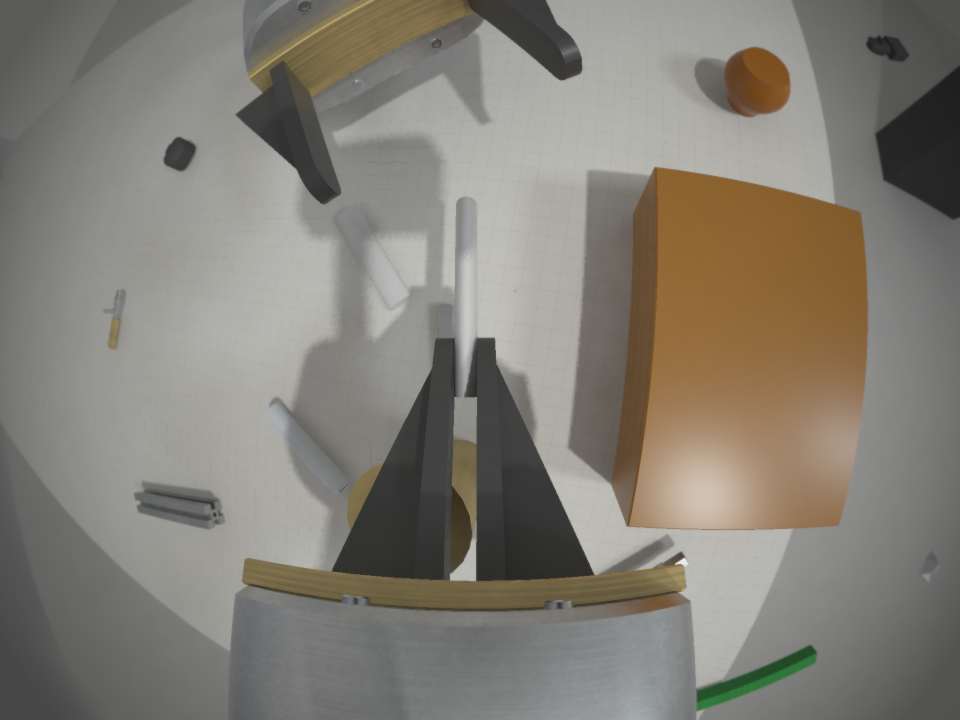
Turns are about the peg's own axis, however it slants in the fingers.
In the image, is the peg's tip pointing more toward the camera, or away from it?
away
